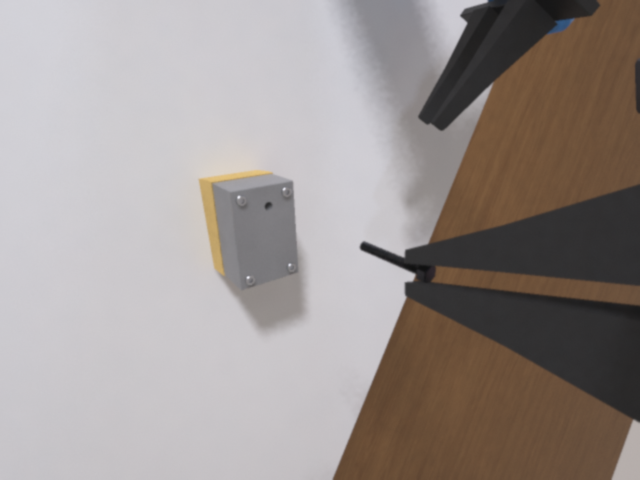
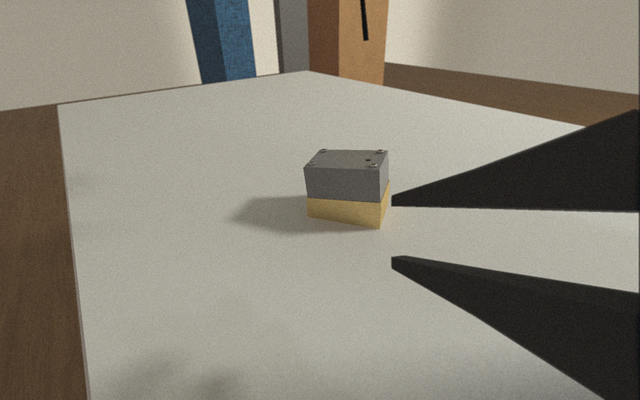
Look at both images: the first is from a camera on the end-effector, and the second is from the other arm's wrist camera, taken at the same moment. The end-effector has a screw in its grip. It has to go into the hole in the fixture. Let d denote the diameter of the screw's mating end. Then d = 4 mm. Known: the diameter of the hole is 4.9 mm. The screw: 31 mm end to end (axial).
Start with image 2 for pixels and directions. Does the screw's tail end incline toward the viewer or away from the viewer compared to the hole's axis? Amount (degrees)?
Toward, 5°
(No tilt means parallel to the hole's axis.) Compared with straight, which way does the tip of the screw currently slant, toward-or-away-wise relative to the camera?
Away from the camera
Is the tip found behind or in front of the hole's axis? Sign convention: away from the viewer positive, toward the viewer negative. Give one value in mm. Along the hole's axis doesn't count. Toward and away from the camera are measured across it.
0
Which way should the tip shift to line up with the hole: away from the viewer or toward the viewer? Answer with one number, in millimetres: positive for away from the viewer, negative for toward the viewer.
0
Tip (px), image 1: [362, 245]
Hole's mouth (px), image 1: [268, 206]
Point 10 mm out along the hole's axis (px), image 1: [277, 210]
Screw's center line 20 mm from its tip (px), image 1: [403, 263]
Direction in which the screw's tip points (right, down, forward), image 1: [-0.64, -0.29, 0.72]
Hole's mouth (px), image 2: [367, 160]
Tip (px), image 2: [366, 40]
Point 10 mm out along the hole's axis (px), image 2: [367, 147]
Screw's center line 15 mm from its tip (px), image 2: [363, 13]
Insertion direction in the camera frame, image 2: [0.11, 0.87, 0.48]
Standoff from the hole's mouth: 81 mm
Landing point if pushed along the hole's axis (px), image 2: [370, 160]
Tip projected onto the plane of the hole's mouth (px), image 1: [268, 202]
